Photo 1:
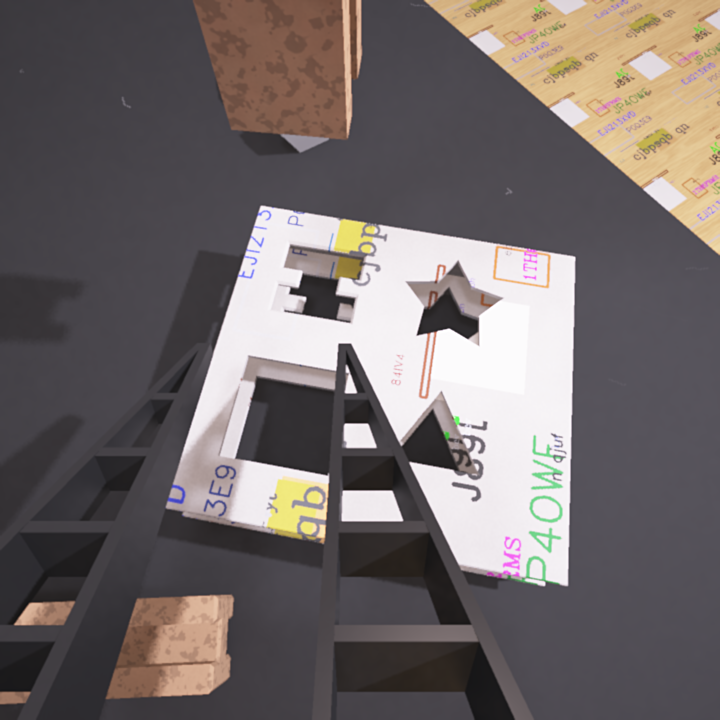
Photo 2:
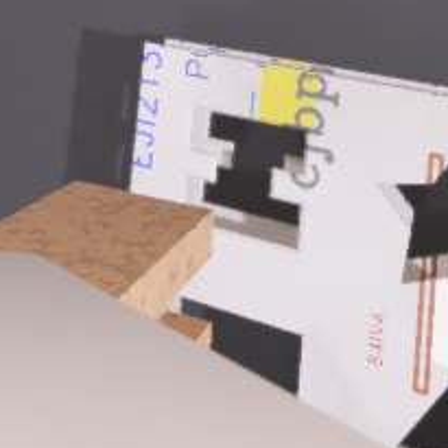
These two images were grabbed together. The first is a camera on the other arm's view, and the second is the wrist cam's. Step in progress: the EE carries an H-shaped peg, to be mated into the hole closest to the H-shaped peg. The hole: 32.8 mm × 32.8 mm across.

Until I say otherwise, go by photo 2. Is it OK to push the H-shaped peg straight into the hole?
No. Roll the H-shaped peg 3.6° clockwise, as seen from its back end. Then push it straight in.
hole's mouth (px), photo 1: (318, 280)
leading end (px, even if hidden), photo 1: (299, 95)
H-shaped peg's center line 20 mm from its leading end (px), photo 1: (288, 19)
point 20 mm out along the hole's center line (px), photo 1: (316, 252)
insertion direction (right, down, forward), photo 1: [-0.02, 0.40, 0.92]
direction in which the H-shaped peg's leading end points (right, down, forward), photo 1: [0.01, 0.37, 0.93]
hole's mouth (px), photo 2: (242, 176)
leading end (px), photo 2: (141, 268)
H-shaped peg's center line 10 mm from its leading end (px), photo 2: (122, 284)
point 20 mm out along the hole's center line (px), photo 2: (226, 190)
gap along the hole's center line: 90.0 mm
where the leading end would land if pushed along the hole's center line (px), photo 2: (240, 177)
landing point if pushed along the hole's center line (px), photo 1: (317, 281)
